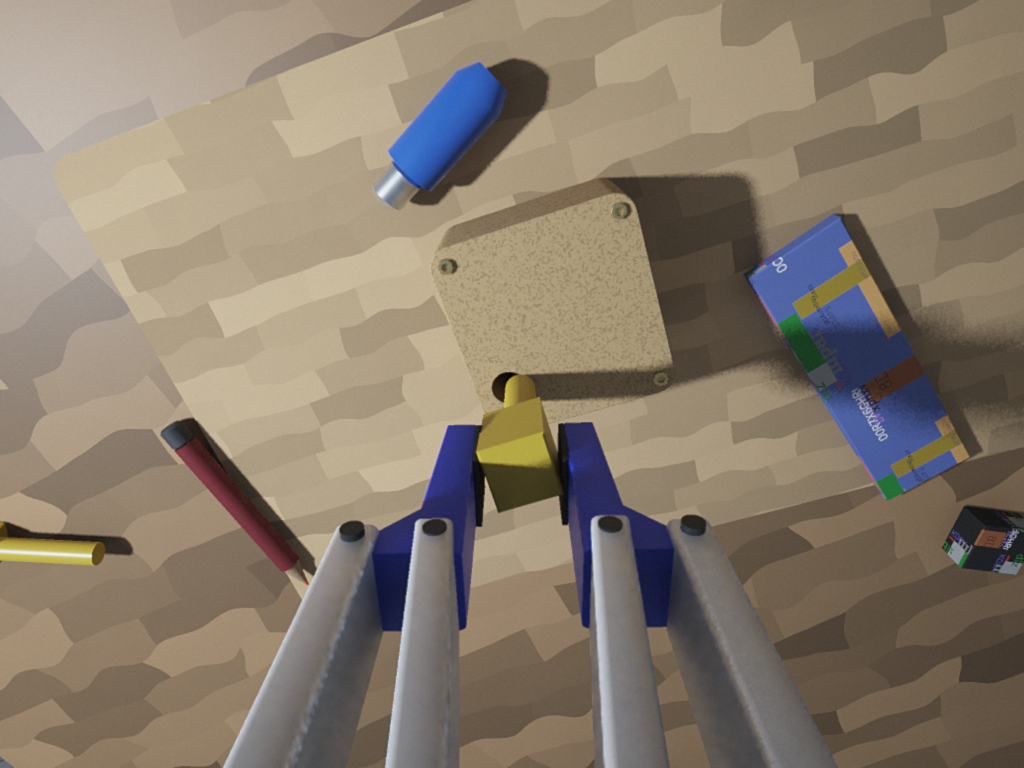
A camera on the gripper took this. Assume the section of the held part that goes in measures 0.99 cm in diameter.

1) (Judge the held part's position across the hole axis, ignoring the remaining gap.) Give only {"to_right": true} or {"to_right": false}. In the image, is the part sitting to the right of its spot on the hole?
{"to_right": true}

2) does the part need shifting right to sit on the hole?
no

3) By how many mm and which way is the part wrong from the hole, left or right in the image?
3.8 mm right

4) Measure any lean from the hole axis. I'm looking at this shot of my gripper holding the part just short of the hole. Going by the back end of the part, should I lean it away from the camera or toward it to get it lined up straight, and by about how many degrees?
Away from the camera, 9.5°

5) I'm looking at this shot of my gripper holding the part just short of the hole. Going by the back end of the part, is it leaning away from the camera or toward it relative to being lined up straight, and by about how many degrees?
Toward the camera, 9.5°
